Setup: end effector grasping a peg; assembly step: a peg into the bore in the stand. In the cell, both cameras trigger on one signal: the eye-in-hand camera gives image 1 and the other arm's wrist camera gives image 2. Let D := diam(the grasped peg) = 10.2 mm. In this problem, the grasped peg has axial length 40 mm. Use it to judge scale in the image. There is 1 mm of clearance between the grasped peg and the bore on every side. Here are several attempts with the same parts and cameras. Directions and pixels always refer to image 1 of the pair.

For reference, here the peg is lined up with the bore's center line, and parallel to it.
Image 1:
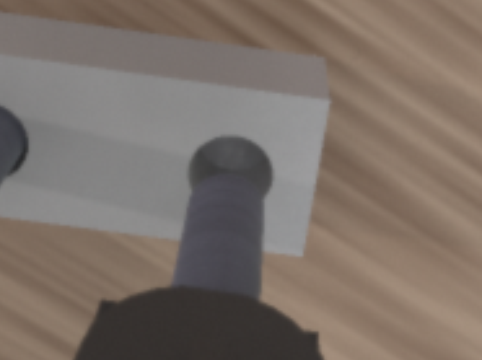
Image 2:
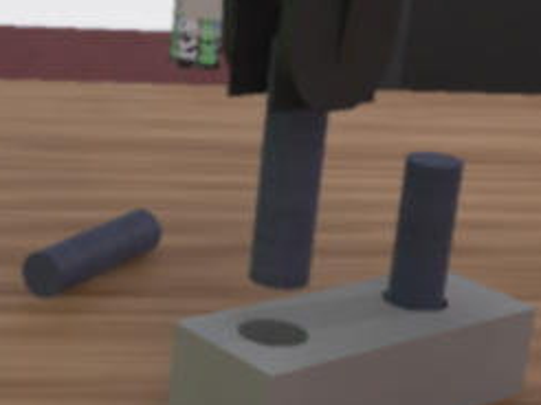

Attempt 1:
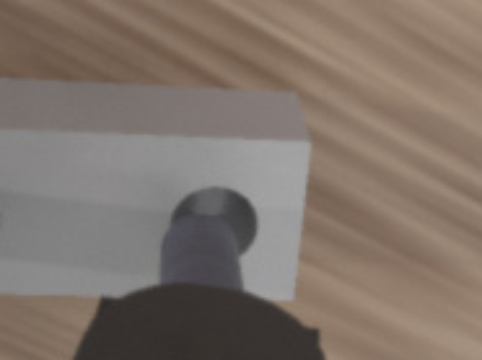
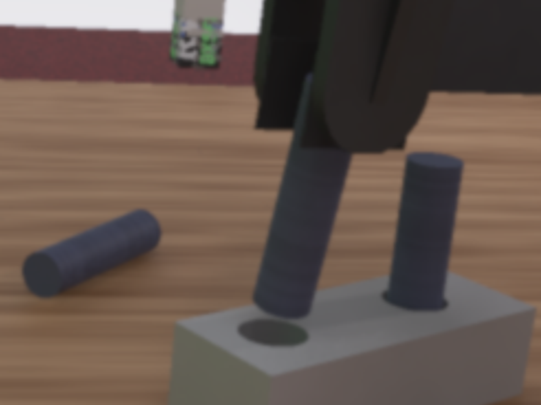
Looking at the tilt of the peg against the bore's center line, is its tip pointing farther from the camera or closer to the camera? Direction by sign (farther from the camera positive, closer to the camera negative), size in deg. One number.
10
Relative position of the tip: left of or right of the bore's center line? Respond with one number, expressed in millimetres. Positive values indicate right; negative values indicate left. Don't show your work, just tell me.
-2.1
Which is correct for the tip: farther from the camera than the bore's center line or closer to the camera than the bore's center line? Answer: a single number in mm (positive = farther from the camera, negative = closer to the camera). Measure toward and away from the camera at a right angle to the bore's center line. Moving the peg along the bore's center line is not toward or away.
0.7
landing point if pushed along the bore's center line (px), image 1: (198, 231)
